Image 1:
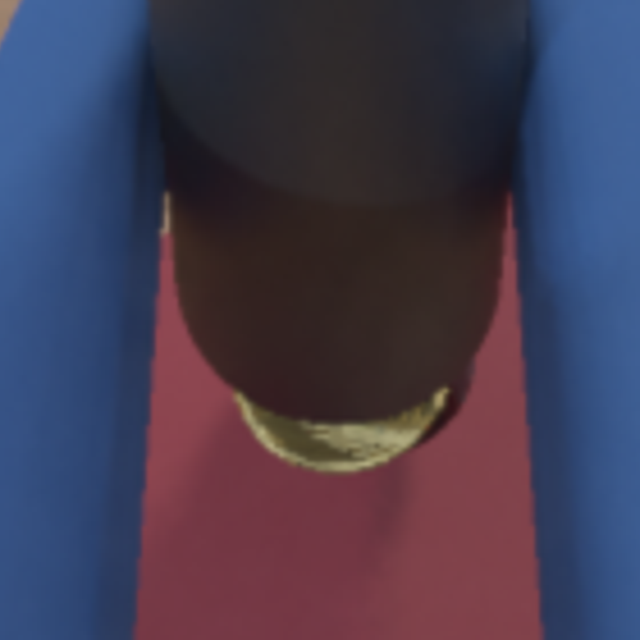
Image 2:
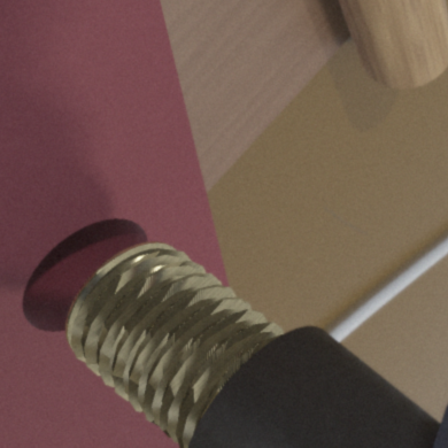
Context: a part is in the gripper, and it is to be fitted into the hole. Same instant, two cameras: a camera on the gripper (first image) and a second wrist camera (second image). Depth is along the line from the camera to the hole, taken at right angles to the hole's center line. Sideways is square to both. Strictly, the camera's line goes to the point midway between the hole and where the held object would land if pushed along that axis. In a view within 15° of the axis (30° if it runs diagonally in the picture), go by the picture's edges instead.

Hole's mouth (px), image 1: (367, 350)
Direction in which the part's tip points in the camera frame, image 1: [0.00, 0.37, 0.93]
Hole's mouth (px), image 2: (88, 275)
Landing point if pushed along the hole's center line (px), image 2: (77, 252)
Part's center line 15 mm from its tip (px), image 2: (212, 369)
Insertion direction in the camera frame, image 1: [-0.07, 0.36, 0.93]
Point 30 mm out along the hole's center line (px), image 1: (404, 220)
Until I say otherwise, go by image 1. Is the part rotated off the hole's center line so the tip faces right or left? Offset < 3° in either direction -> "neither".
Right
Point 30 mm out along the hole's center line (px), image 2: (246, 430)
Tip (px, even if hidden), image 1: (338, 367)
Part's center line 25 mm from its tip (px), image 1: (338, 256)
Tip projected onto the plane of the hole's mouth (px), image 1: (329, 401)
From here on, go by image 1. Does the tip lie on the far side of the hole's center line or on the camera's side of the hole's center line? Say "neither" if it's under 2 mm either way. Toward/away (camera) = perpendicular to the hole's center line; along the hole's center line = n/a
Camera's side
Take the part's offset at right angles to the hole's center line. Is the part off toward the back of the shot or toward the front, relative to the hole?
Toward the front
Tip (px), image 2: (124, 297)
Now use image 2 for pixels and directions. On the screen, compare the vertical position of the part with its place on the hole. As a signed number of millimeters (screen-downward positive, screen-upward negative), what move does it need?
+1.0 mm
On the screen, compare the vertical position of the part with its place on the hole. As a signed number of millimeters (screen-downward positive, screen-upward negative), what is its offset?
-1.0 mm
